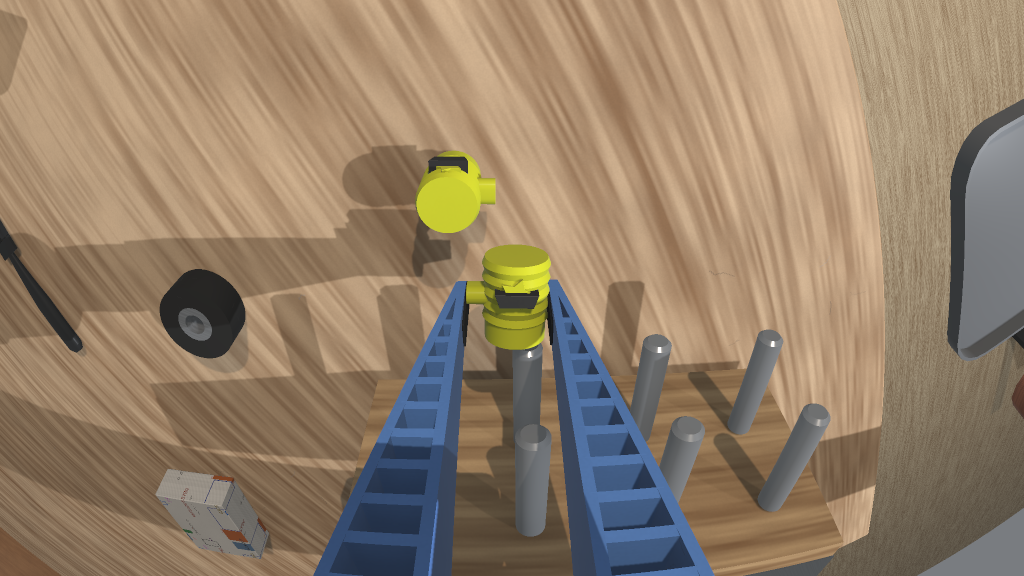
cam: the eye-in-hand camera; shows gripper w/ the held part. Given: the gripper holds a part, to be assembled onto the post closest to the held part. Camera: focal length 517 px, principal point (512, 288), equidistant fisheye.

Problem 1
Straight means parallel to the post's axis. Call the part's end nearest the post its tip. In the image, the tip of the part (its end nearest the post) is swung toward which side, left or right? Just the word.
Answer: left

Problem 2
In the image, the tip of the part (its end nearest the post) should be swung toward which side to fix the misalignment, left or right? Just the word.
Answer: right

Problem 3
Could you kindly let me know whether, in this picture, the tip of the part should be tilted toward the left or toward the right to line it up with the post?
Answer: The tip should be tilted toward the right.

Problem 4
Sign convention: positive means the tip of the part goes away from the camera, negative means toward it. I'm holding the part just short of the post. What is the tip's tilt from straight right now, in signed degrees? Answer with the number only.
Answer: -8

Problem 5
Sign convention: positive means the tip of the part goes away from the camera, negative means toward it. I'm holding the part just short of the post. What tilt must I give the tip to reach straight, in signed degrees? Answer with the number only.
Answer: 8

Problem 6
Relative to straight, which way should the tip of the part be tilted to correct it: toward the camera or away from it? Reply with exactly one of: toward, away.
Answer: away

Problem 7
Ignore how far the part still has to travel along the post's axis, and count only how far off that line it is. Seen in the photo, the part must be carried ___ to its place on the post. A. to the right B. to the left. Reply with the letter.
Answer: A

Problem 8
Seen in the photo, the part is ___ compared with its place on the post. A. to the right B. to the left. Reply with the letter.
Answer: B
